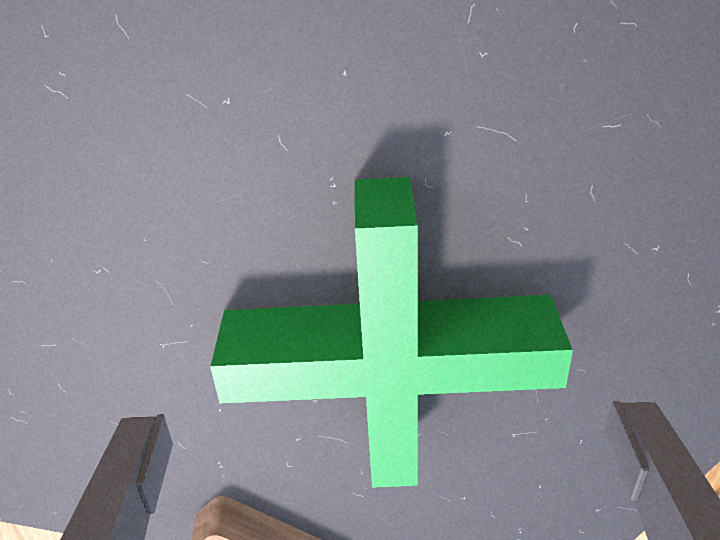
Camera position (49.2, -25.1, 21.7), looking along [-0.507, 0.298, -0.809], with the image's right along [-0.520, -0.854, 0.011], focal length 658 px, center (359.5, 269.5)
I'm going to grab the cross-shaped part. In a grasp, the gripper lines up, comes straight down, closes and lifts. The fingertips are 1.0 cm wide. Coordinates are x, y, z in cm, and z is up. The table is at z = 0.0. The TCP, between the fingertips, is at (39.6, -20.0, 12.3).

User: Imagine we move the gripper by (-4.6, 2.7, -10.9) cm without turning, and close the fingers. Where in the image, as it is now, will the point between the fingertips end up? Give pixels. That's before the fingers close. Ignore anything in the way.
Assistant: (374, 298)

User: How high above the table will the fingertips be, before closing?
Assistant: 1.4 cm

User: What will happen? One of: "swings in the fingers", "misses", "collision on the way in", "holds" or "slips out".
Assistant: holds

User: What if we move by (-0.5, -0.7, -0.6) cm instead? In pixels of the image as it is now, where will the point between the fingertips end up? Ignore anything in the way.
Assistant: (422, 401)

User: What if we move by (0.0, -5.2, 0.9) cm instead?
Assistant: (641, 355)

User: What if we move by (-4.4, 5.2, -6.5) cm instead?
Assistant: (313, 403)

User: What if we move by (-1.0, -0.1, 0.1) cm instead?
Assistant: (412, 451)

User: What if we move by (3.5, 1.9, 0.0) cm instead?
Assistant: (210, 354)

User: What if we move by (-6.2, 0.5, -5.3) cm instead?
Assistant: (462, 409)

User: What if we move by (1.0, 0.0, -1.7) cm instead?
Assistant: (362, 339)

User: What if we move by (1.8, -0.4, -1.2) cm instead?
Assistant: (356, 323)
